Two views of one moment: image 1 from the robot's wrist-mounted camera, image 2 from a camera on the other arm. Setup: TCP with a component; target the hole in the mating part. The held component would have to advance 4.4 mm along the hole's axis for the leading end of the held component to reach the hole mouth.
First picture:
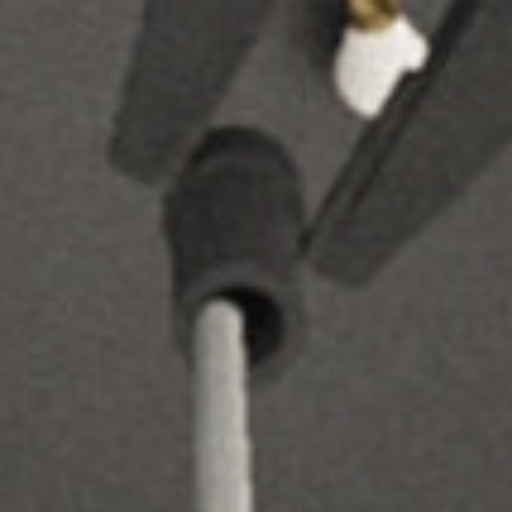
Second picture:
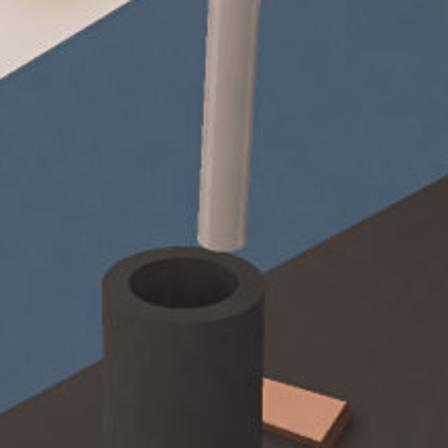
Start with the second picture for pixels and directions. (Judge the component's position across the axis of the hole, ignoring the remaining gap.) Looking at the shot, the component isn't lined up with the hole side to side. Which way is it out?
Right
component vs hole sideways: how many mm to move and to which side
3 mm, left
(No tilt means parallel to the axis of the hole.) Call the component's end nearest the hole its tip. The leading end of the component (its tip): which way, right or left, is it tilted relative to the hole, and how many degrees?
Left, 2°
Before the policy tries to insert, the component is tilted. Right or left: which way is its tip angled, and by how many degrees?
Left, 2 degrees
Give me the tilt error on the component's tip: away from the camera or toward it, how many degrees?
Away from the camera, 3°
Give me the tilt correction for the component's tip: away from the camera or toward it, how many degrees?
Toward the camera, 3°
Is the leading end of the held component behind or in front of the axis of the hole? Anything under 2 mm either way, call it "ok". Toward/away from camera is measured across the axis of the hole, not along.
ok
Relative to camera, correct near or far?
Far
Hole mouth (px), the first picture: (240,327)
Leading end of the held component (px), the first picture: (219,321)
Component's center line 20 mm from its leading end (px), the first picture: (220,392)
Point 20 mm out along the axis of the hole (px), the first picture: (244,411)
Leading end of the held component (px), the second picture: (221,240)
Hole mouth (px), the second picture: (183,281)
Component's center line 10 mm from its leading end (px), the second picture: (227,129)
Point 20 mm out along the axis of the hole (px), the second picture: (183,58)
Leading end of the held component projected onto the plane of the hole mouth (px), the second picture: (221,288)
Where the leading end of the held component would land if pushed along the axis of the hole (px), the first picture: (218,304)
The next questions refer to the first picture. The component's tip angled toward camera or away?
away
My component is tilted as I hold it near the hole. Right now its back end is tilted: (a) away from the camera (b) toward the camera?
b
